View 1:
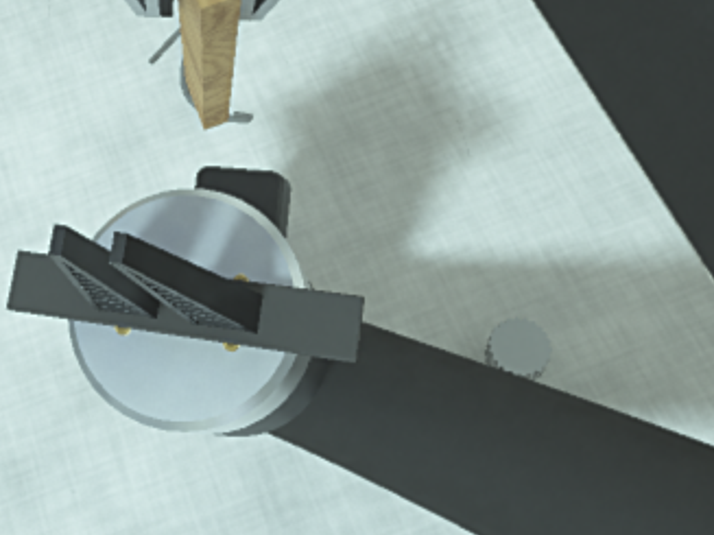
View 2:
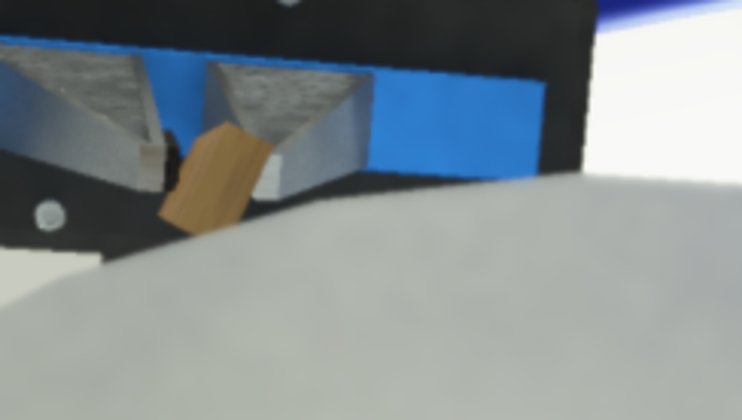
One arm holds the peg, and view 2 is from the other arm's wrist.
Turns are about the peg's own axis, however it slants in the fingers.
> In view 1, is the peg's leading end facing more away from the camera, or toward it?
away

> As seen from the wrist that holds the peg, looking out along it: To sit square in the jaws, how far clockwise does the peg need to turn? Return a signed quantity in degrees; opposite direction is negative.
22
